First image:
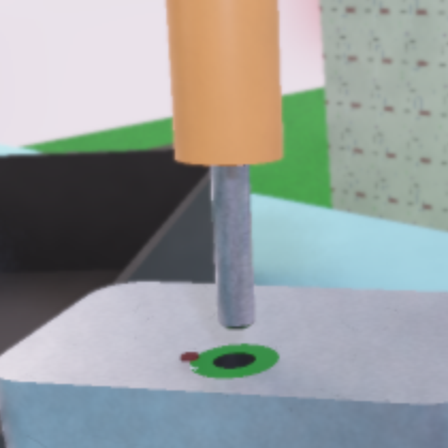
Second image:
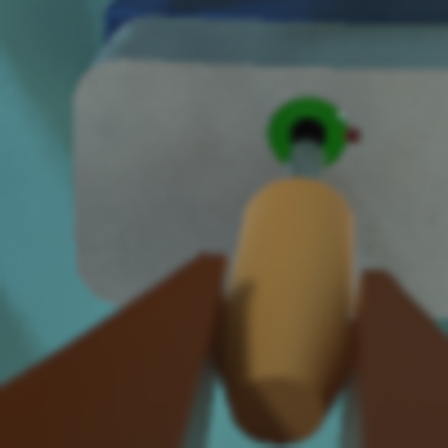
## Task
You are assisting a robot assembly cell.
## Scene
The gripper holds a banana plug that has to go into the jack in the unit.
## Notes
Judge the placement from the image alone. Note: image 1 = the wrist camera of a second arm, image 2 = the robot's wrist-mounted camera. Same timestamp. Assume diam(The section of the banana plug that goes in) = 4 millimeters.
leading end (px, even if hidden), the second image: (306,155)

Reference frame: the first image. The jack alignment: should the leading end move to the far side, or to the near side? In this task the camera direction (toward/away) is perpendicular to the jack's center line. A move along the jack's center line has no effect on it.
near side

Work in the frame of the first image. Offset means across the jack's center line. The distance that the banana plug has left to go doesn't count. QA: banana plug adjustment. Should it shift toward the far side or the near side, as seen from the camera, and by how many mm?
Near side, 1.3 mm

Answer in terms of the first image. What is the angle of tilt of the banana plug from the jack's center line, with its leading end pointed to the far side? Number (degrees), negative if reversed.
-3
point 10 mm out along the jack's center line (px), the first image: (224,272)
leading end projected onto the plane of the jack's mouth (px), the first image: (240,355)
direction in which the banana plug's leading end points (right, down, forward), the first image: [0.00, 0.94, 0.33]
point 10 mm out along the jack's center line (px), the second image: (307,162)
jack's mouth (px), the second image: (308,134)
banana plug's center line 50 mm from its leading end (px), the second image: (277,409)
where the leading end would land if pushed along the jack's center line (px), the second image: (306,145)
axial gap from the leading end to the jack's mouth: 3.5 mm

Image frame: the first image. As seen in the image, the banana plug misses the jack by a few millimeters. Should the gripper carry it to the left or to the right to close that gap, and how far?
To the left, 0.6 mm

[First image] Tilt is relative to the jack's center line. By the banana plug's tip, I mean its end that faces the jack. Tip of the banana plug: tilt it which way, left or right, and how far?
3° to the right

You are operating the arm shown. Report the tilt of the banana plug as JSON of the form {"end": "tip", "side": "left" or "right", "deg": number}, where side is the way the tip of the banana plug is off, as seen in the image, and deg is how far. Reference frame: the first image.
{"end": "tip", "side": "left", "deg": 3}
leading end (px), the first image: (236,326)
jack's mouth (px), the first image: (234,360)

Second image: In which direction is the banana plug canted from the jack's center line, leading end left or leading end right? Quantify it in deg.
right, 2°

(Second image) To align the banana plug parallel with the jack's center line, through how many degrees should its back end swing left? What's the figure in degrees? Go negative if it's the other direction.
-2

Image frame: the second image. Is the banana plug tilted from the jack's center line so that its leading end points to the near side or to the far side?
near side

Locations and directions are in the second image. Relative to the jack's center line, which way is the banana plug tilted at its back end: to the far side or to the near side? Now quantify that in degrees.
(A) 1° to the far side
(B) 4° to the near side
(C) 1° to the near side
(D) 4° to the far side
D
